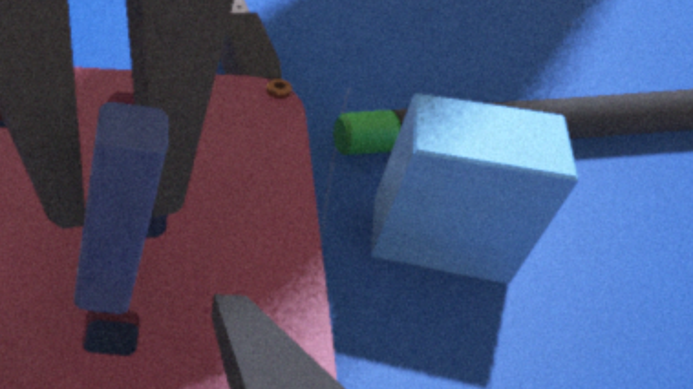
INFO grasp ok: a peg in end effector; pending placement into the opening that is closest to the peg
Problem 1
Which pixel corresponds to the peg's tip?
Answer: x=102, y=290

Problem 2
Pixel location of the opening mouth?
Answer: x=111, y=331

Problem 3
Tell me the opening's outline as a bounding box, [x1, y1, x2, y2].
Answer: [80, 306, 141, 357]

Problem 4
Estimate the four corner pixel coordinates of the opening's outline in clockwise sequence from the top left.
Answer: x=87, y=306, x=141, y=311, x=136, y=357, x=80, y=352

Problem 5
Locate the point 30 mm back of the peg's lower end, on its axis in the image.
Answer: x=128, y=151

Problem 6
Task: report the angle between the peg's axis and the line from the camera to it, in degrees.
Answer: 38°

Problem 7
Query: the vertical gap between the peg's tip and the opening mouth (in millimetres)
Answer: 7.8 mm

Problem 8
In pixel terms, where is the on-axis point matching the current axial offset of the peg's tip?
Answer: x=110, y=303

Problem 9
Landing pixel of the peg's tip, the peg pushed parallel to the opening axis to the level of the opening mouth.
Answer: x=103, y=318

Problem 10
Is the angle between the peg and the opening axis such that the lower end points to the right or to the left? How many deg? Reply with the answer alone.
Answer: Left, 7°

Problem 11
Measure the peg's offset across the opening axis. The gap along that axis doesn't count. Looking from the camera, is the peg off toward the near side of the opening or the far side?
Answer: Far side

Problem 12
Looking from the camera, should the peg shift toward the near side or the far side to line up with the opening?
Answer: Near side

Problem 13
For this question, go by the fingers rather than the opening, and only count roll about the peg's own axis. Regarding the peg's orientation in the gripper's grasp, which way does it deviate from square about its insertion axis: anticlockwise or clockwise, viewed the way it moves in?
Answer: Clockwise

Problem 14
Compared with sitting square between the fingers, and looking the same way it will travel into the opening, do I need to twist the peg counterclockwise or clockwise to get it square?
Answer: counterclockwise

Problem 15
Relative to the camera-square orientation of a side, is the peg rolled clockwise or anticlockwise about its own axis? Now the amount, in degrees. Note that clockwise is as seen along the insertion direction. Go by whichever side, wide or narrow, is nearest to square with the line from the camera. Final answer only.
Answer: Anticlockwise, 5°

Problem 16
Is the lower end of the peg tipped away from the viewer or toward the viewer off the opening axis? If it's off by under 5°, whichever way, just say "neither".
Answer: neither

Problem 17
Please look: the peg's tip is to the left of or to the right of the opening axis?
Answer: Left

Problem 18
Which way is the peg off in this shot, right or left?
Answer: It's off to the left.
